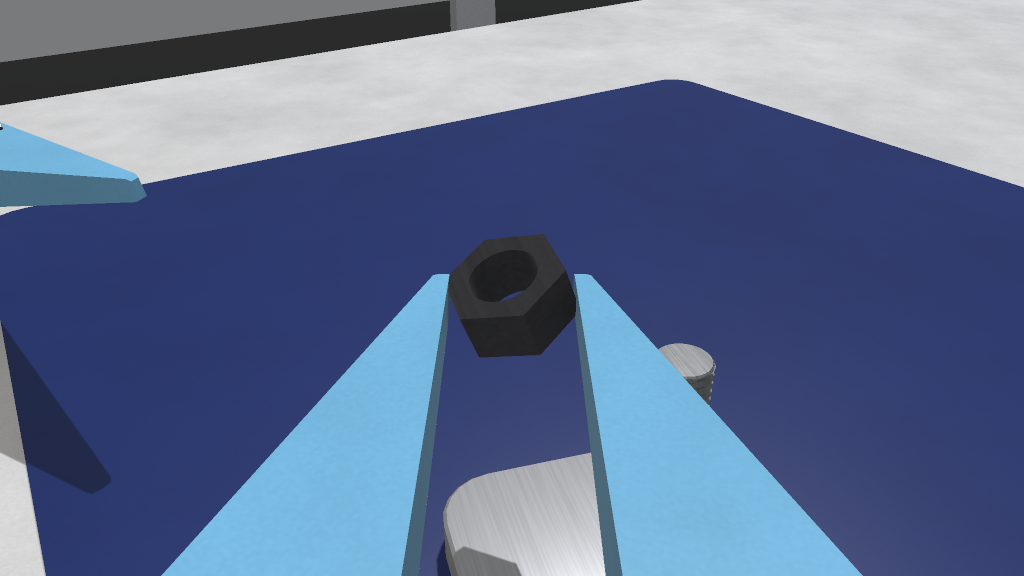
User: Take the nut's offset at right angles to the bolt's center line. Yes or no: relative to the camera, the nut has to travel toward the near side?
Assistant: No
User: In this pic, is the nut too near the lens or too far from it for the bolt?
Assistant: Too near
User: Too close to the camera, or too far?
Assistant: Too close.
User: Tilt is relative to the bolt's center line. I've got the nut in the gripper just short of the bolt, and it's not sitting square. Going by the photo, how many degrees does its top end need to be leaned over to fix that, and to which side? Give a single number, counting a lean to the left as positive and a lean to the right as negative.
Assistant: -15°
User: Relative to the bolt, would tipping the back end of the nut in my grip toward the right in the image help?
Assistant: Yes
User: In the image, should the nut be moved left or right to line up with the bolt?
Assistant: Right
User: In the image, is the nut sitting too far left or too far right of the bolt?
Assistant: Left
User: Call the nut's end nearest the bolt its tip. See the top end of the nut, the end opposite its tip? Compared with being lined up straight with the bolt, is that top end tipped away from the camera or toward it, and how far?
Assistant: Toward the camera, 16 degrees.
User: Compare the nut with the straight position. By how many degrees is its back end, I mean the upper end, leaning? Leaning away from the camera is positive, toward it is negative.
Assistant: -16°
